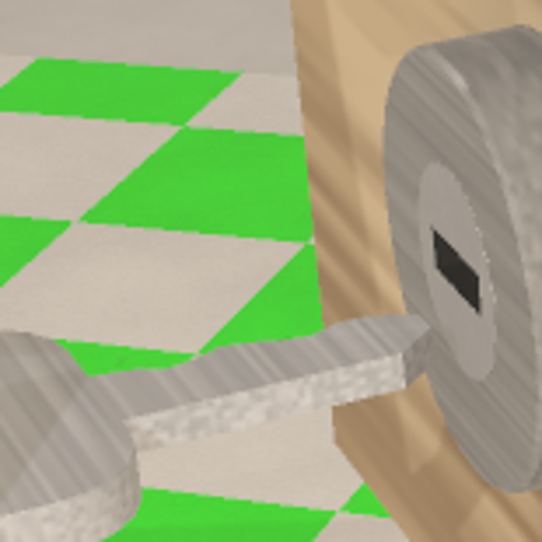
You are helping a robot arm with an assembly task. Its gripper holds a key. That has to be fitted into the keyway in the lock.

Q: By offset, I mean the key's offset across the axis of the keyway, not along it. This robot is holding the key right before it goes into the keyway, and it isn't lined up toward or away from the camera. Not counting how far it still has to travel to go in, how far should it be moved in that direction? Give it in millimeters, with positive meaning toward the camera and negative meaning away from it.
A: +1.5 mm

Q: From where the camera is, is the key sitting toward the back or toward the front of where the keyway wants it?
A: back

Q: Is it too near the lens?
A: No

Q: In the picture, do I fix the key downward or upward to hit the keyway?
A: Fix it upward in the picture.
